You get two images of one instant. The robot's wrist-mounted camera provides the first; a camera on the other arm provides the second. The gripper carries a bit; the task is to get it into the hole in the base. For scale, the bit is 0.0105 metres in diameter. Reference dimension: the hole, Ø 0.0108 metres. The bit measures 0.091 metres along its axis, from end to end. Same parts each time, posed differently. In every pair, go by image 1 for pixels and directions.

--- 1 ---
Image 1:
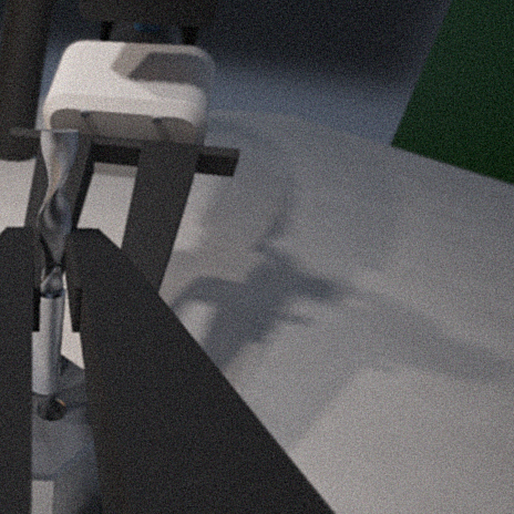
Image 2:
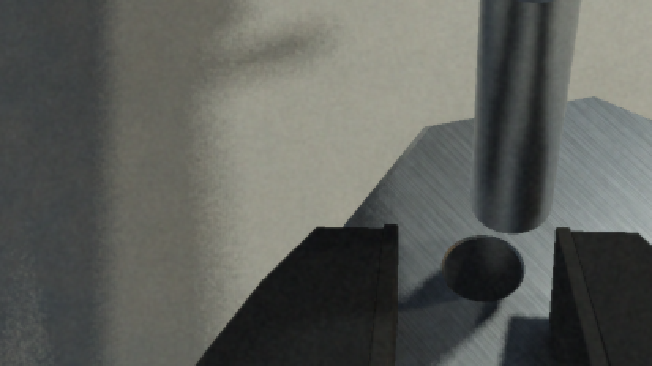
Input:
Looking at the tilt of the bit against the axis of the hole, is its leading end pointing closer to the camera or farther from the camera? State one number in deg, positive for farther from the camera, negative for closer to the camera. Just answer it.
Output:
-2
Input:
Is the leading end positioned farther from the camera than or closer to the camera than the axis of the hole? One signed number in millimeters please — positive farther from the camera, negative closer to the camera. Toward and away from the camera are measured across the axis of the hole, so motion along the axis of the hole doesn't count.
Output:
-0.5
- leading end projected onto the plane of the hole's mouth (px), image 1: (42, 410)

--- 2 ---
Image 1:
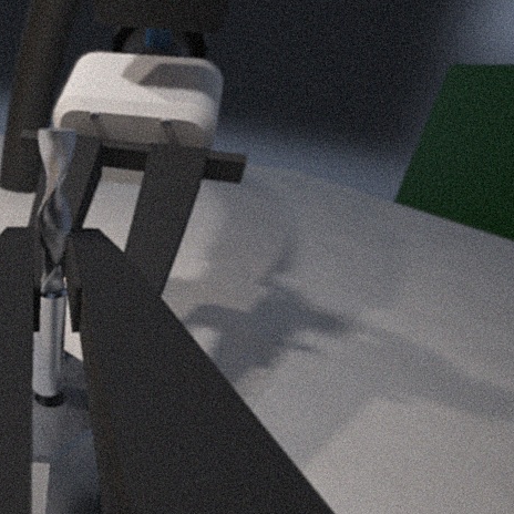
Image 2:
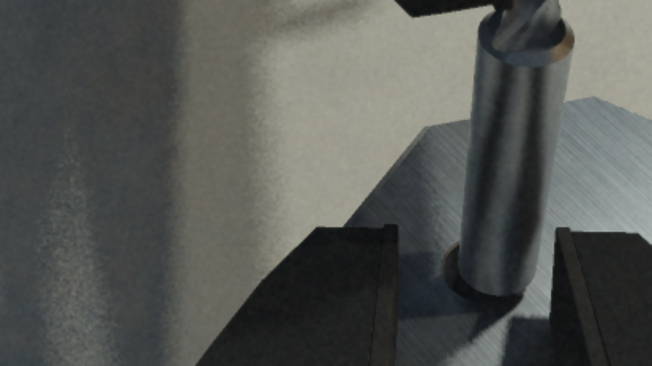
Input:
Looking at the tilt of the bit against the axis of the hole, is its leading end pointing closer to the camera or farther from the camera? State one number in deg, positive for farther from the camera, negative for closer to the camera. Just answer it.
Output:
+3
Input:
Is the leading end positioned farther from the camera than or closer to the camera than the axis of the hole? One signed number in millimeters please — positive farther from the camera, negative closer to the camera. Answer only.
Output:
+2.1
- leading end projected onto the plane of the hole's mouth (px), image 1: (47, 392)
